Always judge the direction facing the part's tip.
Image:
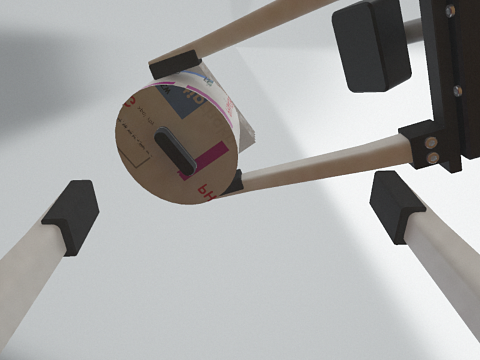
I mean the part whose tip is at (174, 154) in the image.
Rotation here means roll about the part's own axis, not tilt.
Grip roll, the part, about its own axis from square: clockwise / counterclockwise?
Counterclockwise
